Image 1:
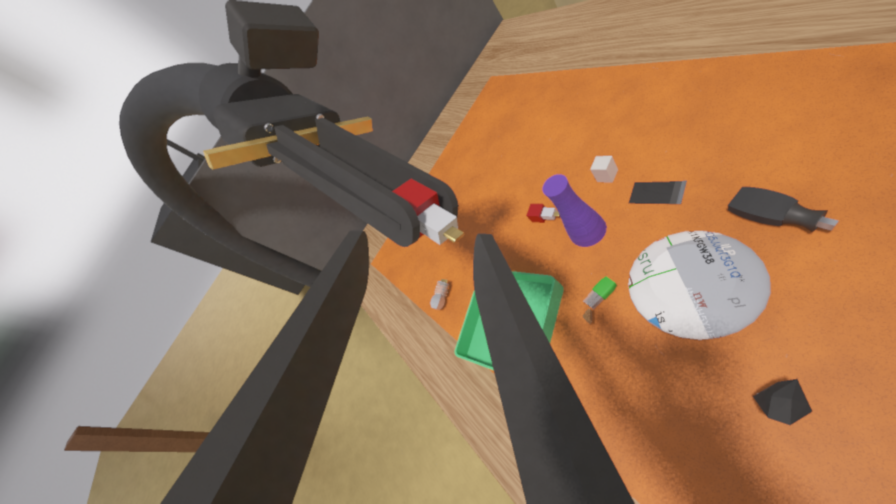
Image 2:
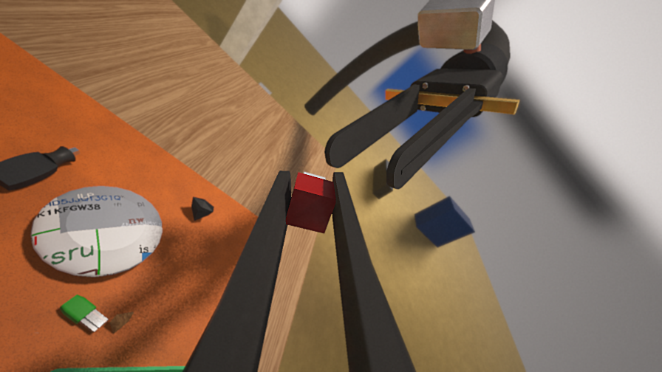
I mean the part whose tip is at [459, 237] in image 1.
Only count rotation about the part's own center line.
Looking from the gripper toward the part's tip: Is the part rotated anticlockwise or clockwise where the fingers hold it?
Clockwise
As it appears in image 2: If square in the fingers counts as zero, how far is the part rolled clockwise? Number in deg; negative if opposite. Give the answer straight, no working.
+15
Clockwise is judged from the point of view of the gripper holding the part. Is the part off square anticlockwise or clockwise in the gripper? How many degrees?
15° clockwise
